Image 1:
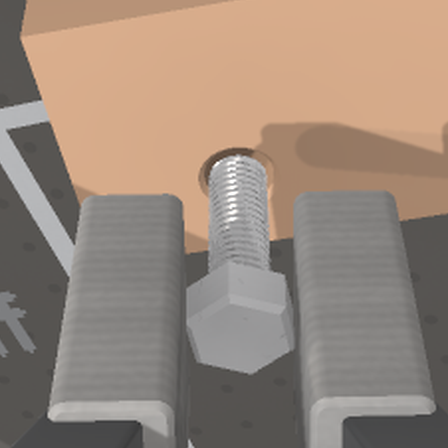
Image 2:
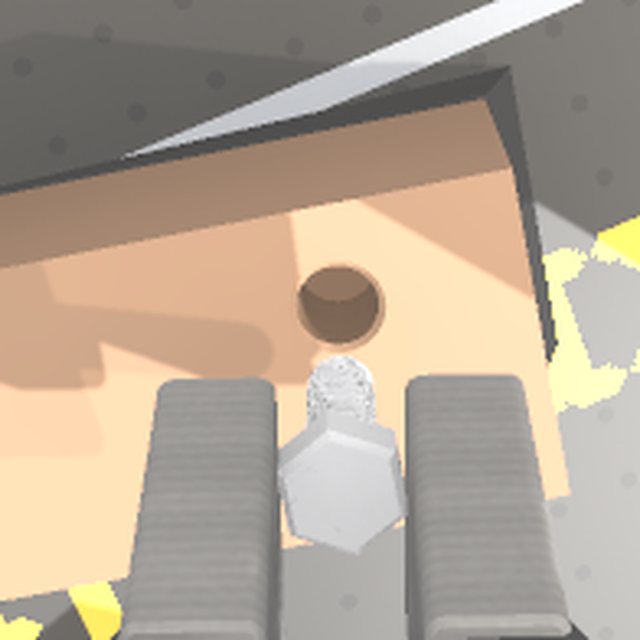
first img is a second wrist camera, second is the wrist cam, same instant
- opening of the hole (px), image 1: (239, 178)
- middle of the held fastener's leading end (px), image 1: (237, 175)
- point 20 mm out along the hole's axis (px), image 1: (241, 312)
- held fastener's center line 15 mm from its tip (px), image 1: (239, 278)
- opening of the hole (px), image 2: (337, 307)
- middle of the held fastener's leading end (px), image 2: (340, 385)
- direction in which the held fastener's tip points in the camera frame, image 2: [-0.01, -0.31, 0.95]
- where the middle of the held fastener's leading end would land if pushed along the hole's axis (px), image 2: (340, 362)
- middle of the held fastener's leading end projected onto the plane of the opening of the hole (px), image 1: (237, 140)
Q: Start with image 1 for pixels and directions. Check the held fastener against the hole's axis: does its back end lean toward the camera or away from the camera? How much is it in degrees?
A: 0 deg
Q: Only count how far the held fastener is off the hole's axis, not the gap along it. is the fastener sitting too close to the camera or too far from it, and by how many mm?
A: too close to the camera, 5.3 mm
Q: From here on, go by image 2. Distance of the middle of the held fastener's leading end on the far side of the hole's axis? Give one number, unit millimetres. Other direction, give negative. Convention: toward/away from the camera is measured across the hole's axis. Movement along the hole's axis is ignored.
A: +5.3
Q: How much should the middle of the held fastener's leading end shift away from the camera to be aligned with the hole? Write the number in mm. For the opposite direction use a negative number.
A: -5.3
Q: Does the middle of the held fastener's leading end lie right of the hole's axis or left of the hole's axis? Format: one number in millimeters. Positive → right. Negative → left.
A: +0.2
